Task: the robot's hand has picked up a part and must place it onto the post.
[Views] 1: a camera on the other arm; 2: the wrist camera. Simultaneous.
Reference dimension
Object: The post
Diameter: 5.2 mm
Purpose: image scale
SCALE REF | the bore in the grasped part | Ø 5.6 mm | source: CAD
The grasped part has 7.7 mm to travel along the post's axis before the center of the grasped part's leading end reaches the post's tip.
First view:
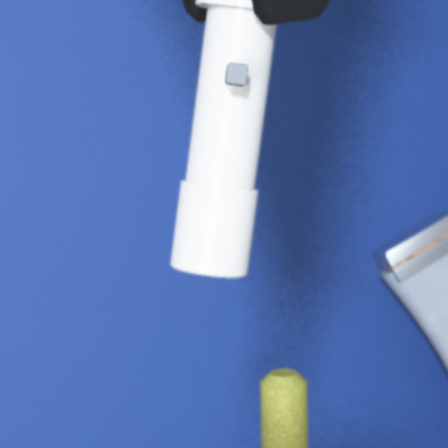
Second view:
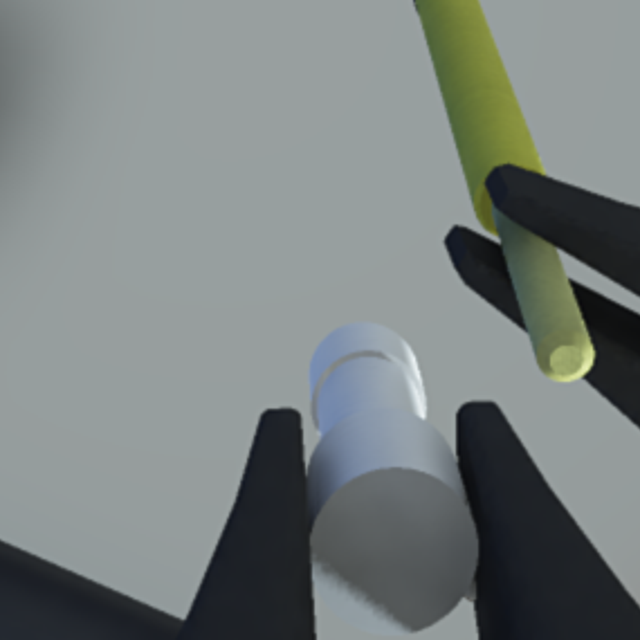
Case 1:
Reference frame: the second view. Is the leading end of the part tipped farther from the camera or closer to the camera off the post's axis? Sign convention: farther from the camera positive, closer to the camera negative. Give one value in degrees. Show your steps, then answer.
If it were straight, the part would be seen about 26° from end-on
It's seen about 15° from end-on
Its rear end leans 26 - 15 = 11° closer to the camera, so its leading end points farther from the camera
Answer: 11
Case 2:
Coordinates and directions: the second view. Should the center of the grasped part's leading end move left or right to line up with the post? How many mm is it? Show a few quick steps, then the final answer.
Leading end at (363, 374), post at (566, 360)
Gap along the axis ≈ 7.7 mm
Pushed straight on, it lands at (358, 336)
Its miss has a component of 197.7 px left
Scale that way ≈ 11.2 px/mm
Offset = 197.7 / 11.2 = 17.7 mm
Answer: right, 17.7 mm
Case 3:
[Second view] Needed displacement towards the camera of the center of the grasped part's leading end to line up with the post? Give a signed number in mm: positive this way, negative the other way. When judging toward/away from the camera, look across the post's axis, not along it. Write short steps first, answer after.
The second view: leading end at (363, 374), post at (566, 360)
The first view: leading end at (208, 271), post at (283, 372)
Let g be the gap along the axis, d the offset away from the second view's camera, and s the offset to the right in the second view
s ≈ -17.6 mm
In the second view it looks -4.0 mm out along the axis: 0.45 g + 0.89 d + 0.09 s = -4.0
In the first view it looks 12.4 mm out along the axis: 0.95 g - 0.23 d - 0.2 s = 12.4
Solving: g = 7.7 mm, d = -6.6 mm
Answer: -6.6
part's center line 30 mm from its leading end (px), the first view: (241, 20)
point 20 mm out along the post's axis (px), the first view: (279, 192)
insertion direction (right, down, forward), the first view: [0.03, 0.97, 0.24]
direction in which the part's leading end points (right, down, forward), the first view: [-0.13, 0.98, 0.12]
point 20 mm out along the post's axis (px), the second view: (602, 469)
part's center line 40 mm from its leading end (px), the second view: (388, 523)
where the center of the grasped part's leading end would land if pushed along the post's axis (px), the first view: (210, 332)
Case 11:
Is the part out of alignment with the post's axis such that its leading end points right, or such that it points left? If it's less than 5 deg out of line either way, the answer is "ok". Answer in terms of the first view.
left
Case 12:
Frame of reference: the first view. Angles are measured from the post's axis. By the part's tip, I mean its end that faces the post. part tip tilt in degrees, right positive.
-9
